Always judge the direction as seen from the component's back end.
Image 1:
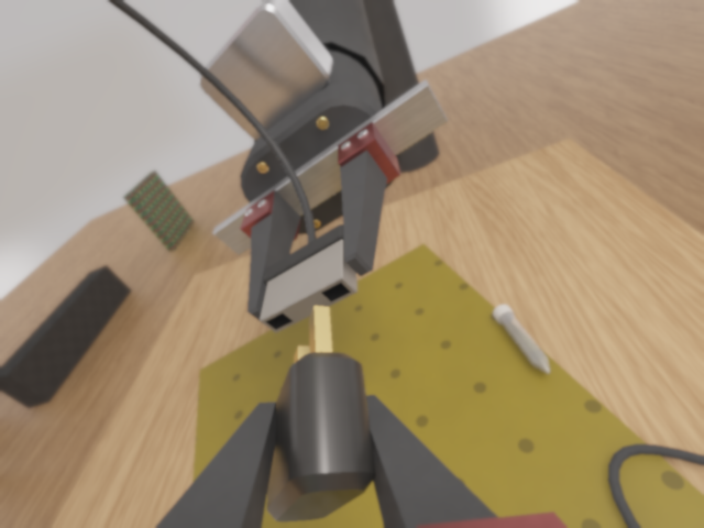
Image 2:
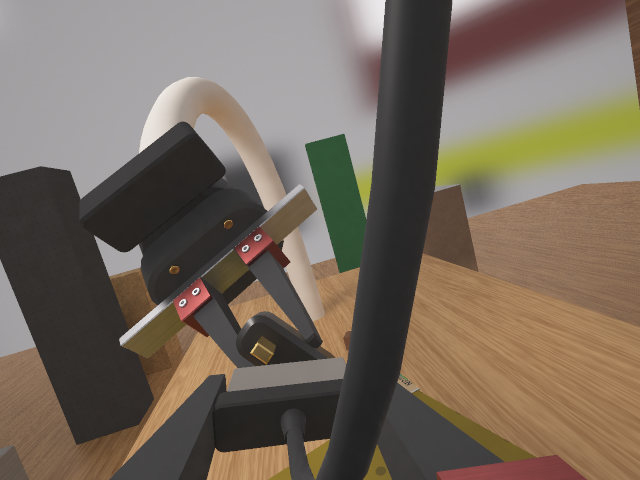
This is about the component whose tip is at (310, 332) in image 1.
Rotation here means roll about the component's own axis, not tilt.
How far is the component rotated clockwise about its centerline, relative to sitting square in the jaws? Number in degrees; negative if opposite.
14
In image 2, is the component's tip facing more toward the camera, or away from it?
toward
